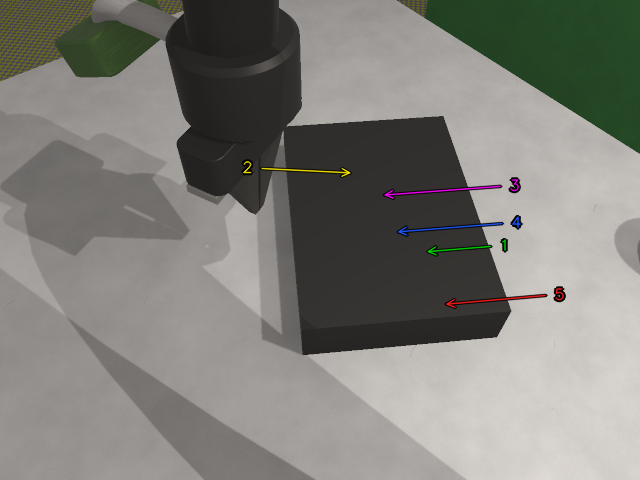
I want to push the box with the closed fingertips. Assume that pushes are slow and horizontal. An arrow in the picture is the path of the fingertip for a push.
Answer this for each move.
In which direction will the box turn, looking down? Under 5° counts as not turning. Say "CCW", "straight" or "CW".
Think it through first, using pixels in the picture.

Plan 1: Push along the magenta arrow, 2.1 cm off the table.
Center of mass: (380, 222)
Path: (500, 186) to (385, 194)
Looking along the push, its line passes 2.9 cm right of the center of mass.
Pushing on the right turns it counterclockwise.
Answer: CCW
